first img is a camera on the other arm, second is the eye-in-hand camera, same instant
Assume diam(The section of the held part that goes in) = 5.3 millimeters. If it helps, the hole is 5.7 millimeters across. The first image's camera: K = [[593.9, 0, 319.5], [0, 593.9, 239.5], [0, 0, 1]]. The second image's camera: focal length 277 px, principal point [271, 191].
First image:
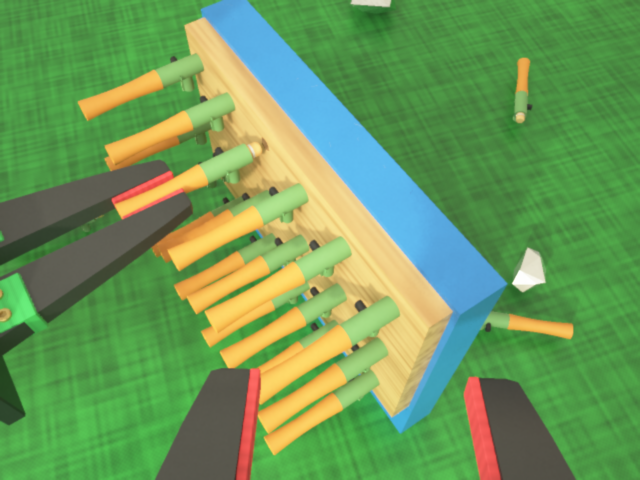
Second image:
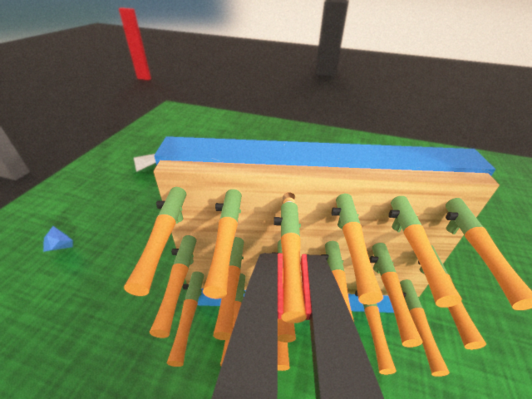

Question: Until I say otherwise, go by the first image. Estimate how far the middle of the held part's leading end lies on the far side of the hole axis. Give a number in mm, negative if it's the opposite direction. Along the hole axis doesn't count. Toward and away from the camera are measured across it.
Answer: 0.0
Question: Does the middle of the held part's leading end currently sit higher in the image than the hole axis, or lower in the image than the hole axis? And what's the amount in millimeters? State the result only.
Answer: 0.0 mm
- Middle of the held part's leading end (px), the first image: [259, 147]
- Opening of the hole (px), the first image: [265, 144]
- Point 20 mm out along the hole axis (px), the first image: [218, 167]
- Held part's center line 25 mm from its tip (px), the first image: [199, 176]
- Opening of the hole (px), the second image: [288, 197]
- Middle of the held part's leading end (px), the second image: [289, 200]
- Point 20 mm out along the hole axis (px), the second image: [290, 228]
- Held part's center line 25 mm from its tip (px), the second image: [290, 241]
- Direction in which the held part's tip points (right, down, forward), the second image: [0.02, -0.64, 0.77]
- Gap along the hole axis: 2.5 mm
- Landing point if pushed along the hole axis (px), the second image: [288, 197]
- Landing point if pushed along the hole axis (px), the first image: [265, 144]
